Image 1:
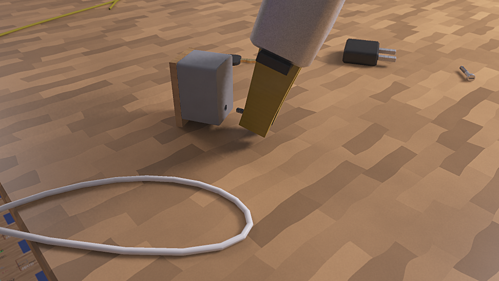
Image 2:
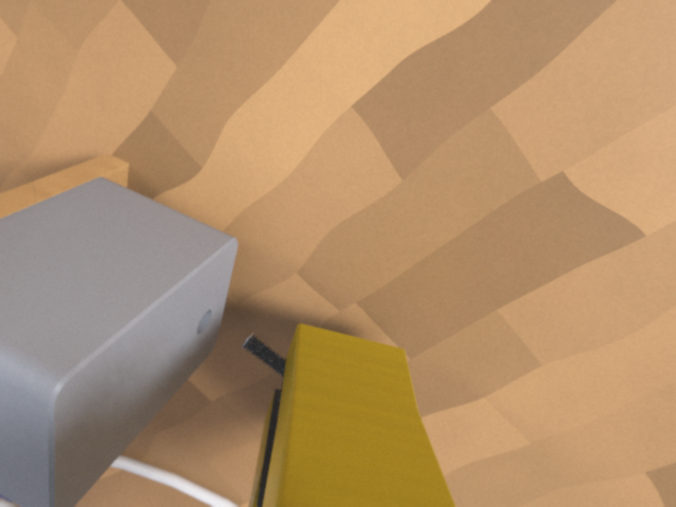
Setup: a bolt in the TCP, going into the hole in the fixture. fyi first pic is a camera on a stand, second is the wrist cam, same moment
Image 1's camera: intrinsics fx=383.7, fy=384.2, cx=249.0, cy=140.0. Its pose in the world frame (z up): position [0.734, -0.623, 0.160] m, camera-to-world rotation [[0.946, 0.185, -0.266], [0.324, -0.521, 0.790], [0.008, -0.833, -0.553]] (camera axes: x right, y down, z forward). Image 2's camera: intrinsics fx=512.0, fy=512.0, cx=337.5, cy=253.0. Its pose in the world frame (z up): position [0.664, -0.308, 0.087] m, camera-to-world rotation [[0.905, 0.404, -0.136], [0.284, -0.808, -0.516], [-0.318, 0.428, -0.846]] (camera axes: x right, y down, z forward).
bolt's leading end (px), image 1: (237, 109)
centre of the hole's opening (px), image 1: (225, 108)
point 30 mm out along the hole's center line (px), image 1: (262, 114)
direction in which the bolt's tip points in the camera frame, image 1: [-0.84, -0.28, 0.47]
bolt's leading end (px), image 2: (247, 340)
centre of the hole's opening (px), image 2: (204, 321)
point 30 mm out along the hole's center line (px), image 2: (341, 388)
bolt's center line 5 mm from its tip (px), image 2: (267, 355)
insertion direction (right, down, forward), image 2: [-0.90, -0.40, 0.14]
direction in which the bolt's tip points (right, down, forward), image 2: [-0.80, -0.60, 0.03]
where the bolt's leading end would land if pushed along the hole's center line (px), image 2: (204, 319)
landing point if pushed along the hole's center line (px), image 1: (225, 107)
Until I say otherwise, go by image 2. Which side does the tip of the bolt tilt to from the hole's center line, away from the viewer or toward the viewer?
toward
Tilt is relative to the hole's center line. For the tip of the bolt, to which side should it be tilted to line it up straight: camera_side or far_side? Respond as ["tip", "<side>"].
["tip", "far_side"]
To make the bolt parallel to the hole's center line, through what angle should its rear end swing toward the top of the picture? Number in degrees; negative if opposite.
11
